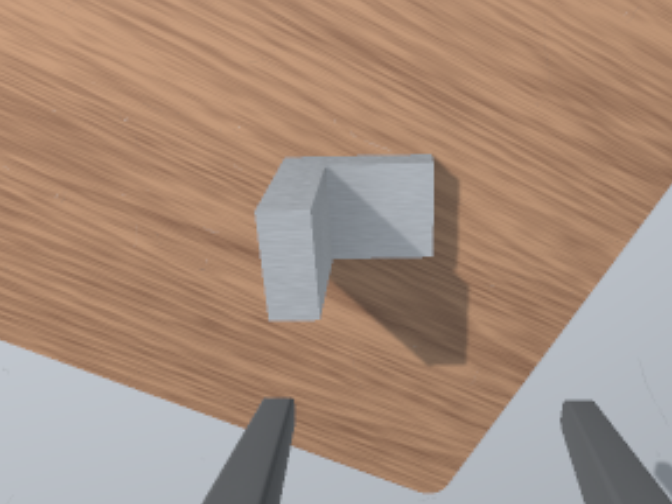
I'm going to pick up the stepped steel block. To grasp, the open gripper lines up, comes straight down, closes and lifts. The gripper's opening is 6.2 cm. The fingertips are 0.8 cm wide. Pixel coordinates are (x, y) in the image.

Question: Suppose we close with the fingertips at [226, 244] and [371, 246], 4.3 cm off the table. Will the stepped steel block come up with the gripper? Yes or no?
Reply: Yes
